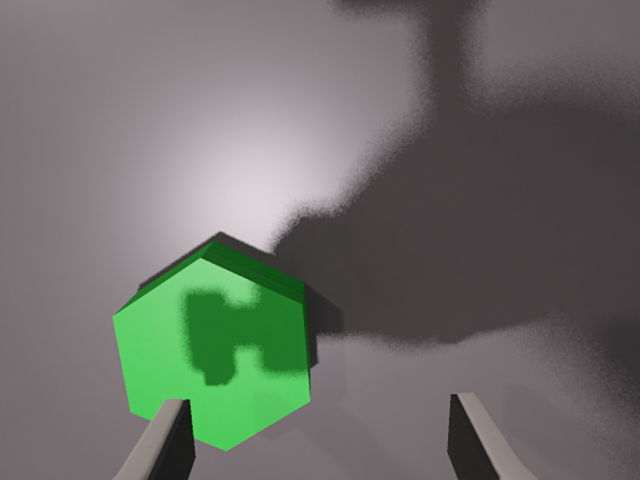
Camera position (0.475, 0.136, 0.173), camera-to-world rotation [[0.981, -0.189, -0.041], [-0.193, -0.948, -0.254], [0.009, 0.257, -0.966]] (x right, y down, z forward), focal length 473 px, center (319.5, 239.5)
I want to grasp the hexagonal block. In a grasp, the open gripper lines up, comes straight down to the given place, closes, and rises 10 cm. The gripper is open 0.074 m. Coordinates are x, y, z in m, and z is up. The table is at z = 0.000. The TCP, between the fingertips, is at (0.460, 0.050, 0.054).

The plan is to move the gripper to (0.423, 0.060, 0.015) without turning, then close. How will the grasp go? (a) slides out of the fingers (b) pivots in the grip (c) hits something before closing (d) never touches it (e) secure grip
e
